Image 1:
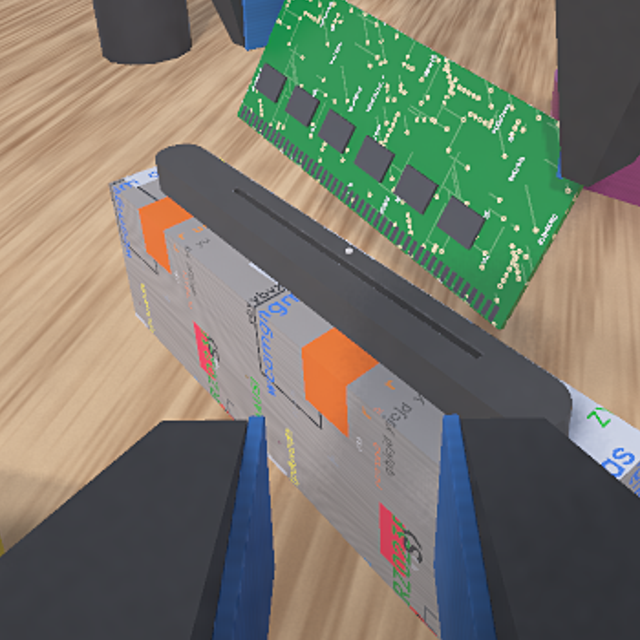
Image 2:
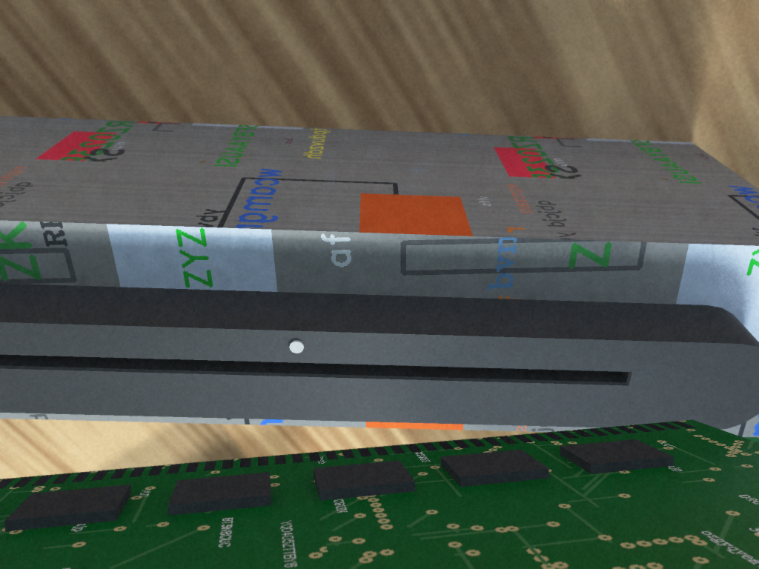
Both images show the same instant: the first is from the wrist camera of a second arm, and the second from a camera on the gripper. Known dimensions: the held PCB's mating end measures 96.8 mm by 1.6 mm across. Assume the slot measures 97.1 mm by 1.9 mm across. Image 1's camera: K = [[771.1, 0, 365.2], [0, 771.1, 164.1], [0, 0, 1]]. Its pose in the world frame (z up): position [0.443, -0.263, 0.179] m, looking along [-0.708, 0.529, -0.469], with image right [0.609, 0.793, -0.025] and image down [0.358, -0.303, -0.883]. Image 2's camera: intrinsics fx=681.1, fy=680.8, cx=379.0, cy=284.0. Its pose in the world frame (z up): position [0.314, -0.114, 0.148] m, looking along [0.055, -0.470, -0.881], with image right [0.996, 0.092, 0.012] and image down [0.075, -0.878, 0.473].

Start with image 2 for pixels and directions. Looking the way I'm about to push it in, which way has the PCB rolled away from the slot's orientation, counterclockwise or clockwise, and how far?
Counterclockwise, 2°.
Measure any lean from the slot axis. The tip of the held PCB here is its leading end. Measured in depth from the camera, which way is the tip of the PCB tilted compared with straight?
Away from the camera
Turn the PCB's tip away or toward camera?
toward
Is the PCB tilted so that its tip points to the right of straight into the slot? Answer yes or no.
no
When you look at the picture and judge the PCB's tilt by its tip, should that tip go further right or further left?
The tip should go further right.
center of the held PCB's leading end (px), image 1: (349, 206)
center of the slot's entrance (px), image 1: (336, 257)
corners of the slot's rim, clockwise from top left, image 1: (236, 192), (241, 189), (474, 348), (468, 352)
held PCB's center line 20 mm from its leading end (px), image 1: (384, 132)
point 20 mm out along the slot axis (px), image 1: (333, 189)
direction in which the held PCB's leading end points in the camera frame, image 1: [-0.41, 0.87, 0.26]
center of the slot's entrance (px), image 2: (297, 369)
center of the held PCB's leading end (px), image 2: (332, 456)
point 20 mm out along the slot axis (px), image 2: (281, 467)
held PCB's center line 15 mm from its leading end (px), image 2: (348, 497)
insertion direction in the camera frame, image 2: [-0.01, -0.47, 0.88]
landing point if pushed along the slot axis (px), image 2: (338, 370)
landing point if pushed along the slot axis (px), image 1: (351, 268)
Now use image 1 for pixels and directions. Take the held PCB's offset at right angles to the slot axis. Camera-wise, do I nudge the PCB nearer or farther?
farther
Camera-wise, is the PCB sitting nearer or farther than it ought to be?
nearer
